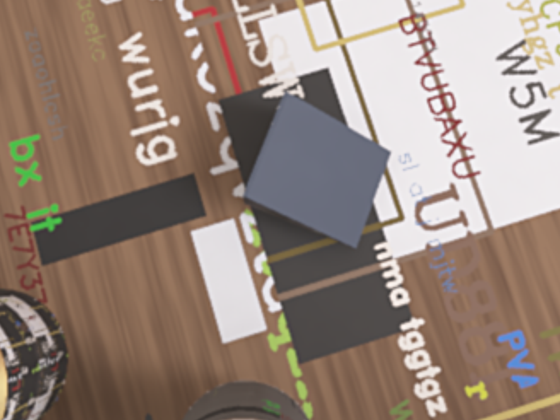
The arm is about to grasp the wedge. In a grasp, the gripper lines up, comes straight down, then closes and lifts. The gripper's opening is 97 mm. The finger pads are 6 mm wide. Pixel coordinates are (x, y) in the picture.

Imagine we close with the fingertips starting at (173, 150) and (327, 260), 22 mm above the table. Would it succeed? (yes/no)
no
